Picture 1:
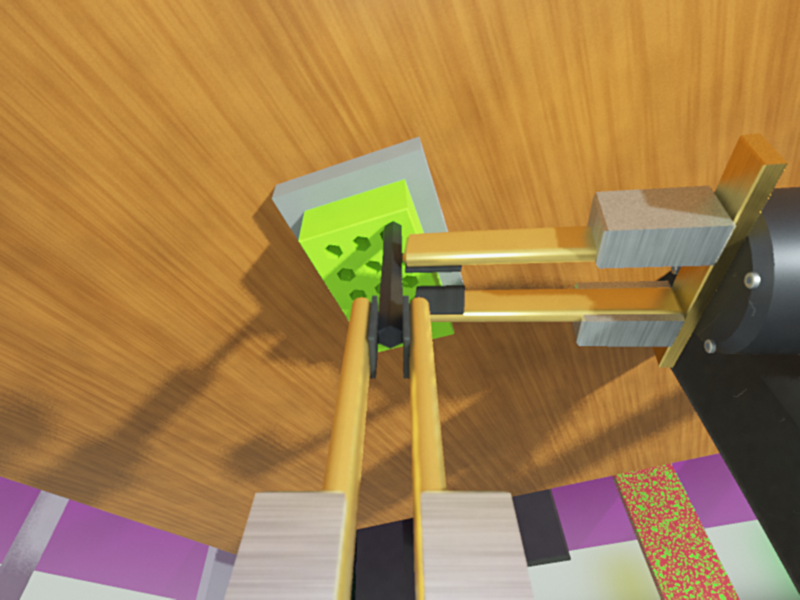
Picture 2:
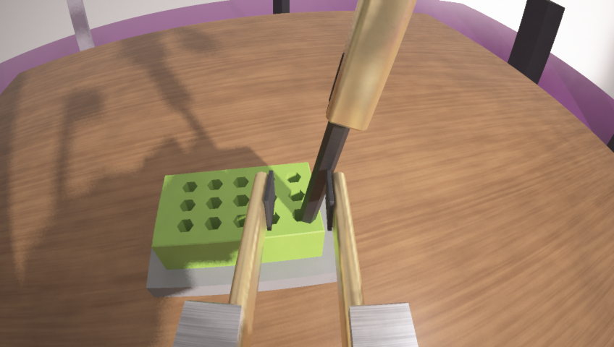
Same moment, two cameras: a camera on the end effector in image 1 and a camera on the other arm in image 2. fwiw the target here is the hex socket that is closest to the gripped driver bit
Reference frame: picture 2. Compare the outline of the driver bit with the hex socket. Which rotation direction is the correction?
Counterclockwise
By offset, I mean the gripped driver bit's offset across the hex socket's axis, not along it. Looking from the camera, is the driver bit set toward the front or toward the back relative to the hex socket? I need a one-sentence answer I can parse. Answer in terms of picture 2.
It is set toward the front.
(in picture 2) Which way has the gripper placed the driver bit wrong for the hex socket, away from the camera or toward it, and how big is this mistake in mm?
Toward the camera, 2 mm.
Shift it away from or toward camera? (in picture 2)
Away
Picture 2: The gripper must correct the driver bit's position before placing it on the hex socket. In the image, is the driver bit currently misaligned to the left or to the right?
To the right
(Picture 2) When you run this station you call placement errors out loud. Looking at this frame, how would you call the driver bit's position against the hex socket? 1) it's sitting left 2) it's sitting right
2
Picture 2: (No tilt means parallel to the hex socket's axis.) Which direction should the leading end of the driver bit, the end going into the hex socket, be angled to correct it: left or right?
right
